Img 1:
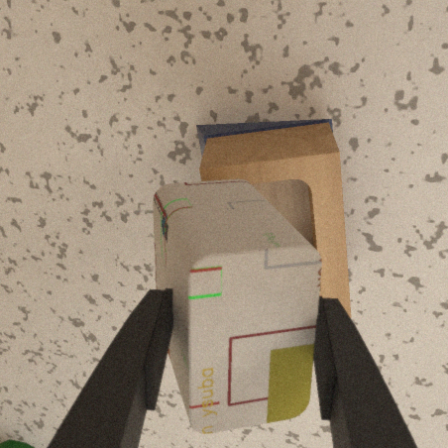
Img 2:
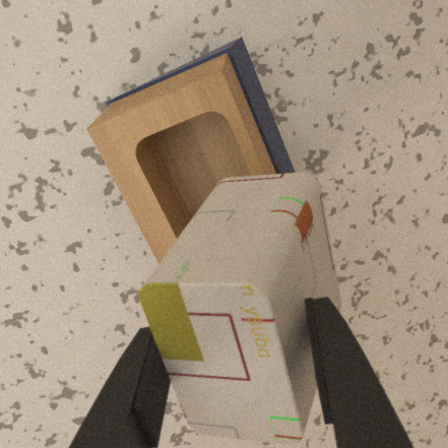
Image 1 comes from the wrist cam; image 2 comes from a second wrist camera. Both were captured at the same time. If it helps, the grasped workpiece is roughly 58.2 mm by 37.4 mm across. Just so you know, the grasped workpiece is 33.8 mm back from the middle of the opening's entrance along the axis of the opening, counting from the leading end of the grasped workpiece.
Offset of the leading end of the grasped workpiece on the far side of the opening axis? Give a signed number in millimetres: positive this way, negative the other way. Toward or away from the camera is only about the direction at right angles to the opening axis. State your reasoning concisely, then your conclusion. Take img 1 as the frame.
Img 1: leading end at (204, 255), opening at (271, 246)
Img 2: leading end at (280, 248), opening at (206, 193)
Let g be the gap along the axis, d the offset away from img 1's camera, and s the offset to the right in img 1
s ≈ -26.6 mm
In img 1 it looks 2.3 mm out along the axis: 0.48 g + 0.87 d + 0.1 s = 2.3
In img 2 it looks 13.8 mm out along the axis: 0.37 g - 0.85 d + 0.36 s = 13.8
Solving: g = 33.6 mm, d = -12.9 mm
So: -12.9

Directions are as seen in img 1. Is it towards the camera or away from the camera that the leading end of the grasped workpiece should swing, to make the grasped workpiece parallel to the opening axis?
Towards

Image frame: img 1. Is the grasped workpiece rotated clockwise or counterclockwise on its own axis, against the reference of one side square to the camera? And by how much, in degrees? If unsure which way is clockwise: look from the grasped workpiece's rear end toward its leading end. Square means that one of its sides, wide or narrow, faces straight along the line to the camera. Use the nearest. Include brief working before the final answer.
Across its leading end, its midline runs from (155, 260) to (250, 250)
Square to the camera, that would run from (161, 279) to (246, 231)
So it's rolled about 26° clockwise
So: Clockwise, 26°

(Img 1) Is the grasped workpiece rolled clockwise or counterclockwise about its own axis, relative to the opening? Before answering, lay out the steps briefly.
Across its leading end, its midline runs from (155, 260) to (250, 250)
Matched to the opening, that would run from (156, 267) to (250, 242)
So it's rolled about 10° clockwise
So: Clockwise

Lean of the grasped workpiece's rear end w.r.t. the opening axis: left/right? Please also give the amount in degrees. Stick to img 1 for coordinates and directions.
Right, 18°

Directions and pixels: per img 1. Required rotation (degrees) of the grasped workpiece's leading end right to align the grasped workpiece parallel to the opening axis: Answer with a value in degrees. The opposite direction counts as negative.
+18

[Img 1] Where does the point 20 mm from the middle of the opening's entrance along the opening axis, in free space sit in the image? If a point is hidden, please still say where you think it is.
(271, 270)

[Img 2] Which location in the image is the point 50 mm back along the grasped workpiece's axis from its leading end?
(235, 342)

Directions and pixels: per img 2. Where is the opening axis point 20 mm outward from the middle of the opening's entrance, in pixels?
(202, 213)

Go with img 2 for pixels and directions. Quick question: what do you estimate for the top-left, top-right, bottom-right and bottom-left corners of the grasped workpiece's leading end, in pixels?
(213, 179), (317, 171), (342, 312), (249, 310)

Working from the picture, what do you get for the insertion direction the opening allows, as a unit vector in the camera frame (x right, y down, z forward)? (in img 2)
[0.05, -0.44, 0.89]

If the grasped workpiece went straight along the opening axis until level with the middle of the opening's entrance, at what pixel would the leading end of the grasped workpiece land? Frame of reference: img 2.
(276, 210)

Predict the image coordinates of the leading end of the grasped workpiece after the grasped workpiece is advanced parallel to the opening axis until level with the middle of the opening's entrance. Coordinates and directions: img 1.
(211, 216)
